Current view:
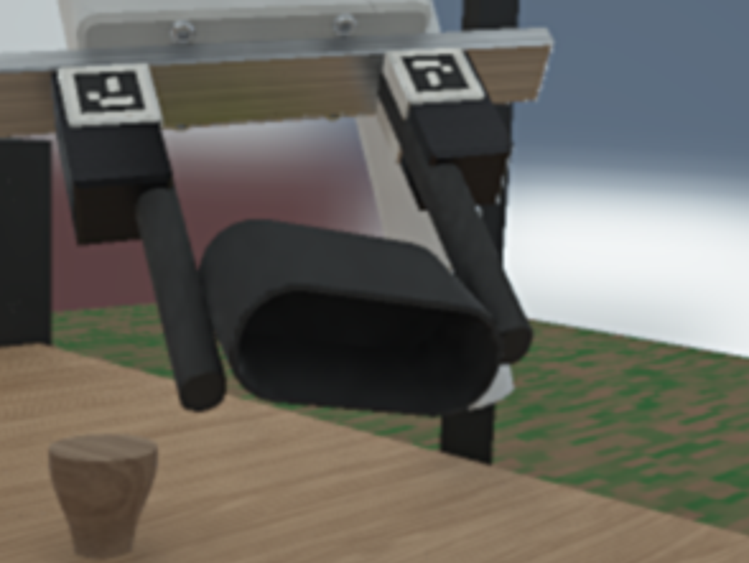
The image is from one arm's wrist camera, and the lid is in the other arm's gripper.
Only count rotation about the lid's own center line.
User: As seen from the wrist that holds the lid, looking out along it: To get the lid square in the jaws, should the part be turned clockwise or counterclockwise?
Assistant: clockwise

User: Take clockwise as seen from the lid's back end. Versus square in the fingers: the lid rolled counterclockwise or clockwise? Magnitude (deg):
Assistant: 15° counterclockwise

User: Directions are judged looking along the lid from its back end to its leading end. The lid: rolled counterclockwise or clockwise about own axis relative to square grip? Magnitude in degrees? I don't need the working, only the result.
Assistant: 15° counterclockwise

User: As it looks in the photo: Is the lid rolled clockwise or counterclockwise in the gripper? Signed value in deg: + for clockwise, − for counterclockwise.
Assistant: +15
